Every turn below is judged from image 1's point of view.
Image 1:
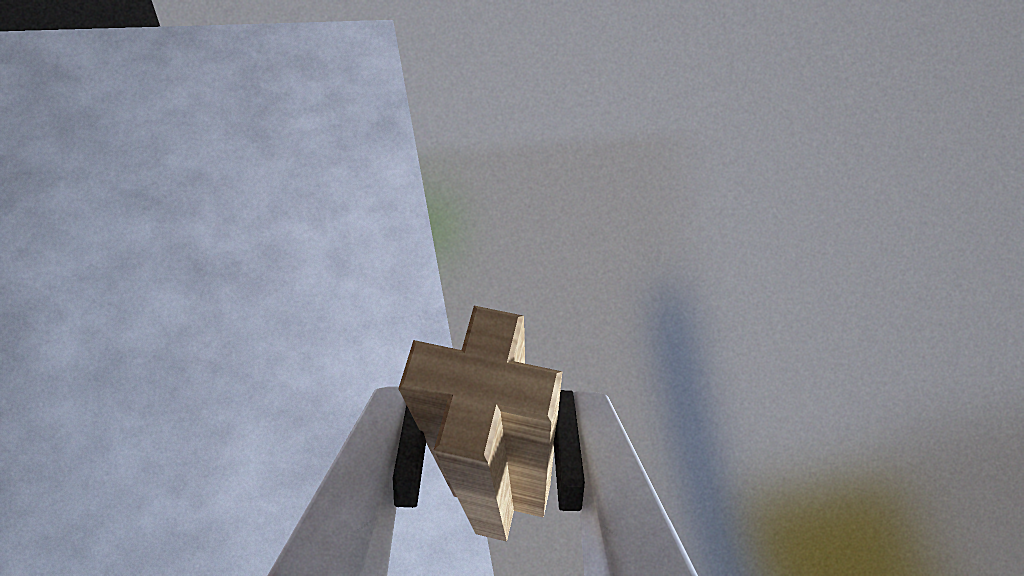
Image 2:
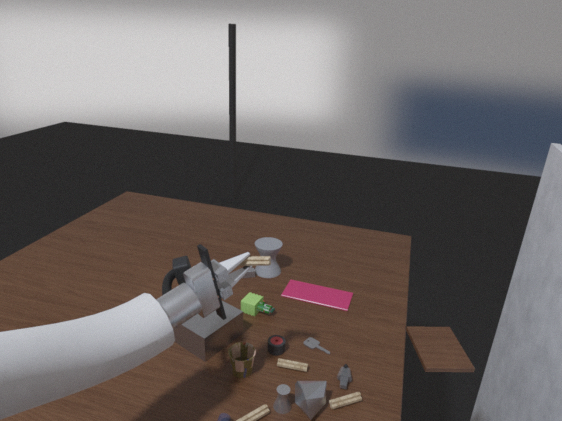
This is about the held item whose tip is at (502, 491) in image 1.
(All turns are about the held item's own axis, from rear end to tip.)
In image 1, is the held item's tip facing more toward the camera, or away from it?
Away
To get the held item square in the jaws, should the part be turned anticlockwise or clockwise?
Anticlockwise
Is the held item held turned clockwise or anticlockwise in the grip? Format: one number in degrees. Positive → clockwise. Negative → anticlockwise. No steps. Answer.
12
